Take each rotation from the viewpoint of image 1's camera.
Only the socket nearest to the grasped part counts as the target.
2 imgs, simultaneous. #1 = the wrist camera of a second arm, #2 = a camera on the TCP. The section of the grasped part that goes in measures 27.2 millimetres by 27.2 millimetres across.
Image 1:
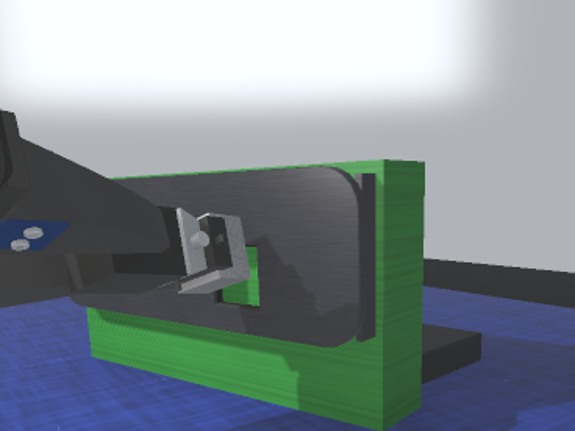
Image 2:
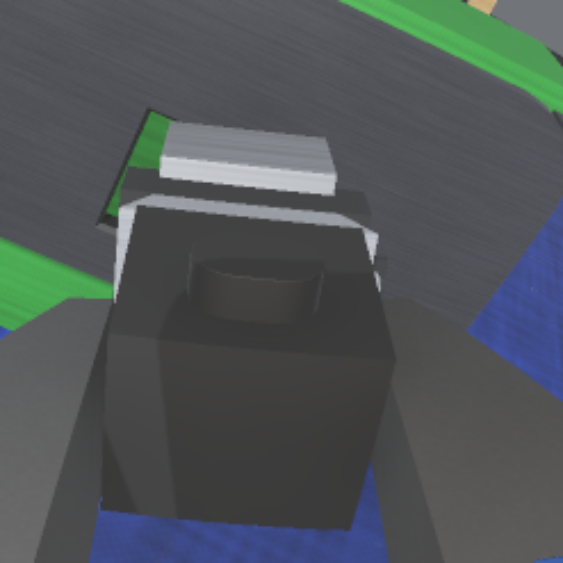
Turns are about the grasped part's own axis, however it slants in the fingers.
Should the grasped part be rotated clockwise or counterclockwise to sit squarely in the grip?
Counterclockwise
